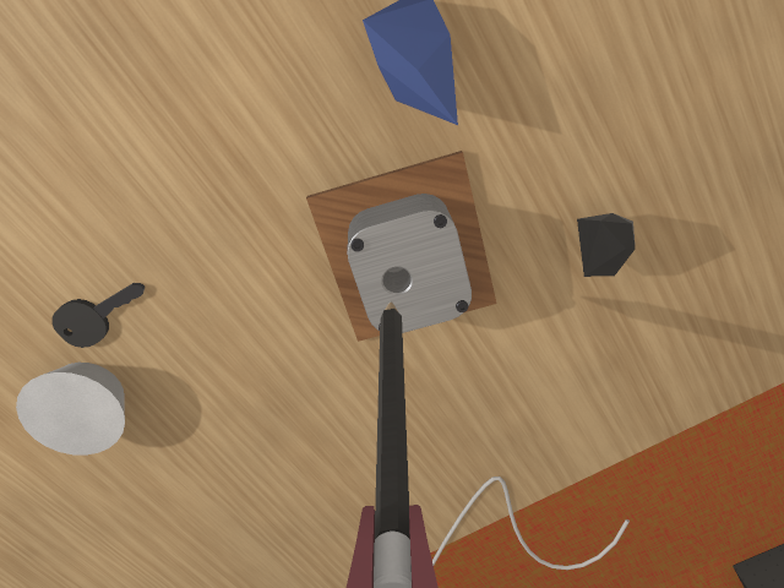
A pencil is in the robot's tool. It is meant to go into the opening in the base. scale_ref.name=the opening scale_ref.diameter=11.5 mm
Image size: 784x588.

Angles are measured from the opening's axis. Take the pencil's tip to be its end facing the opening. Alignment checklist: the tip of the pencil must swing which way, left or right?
left

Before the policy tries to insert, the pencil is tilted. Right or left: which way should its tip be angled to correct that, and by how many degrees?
Left, 3 degrees

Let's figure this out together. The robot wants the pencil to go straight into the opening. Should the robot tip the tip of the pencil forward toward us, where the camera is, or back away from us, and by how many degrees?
Back away from us, 2 degrees.

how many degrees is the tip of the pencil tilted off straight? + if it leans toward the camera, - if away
+2°

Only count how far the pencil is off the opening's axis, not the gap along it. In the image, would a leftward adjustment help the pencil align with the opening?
No

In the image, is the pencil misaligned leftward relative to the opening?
Yes

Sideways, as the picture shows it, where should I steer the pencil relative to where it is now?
Further right
